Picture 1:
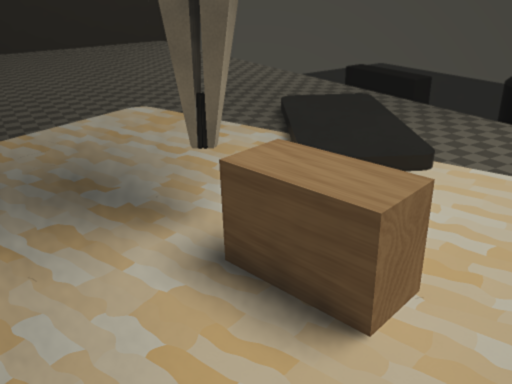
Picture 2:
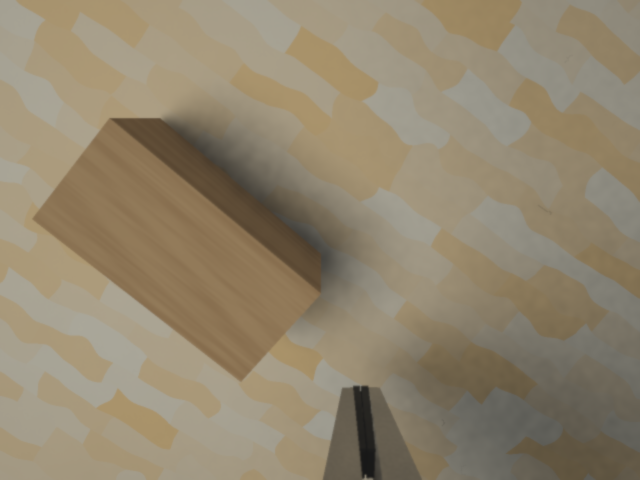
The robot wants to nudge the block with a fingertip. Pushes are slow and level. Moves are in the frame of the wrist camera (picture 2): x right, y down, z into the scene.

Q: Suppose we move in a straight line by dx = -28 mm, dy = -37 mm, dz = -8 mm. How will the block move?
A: It slides, and turns counterclockwise by about 15° (seen from above).

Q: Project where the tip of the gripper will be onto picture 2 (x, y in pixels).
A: [251, 262]

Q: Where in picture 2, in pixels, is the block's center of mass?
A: [197, 238]
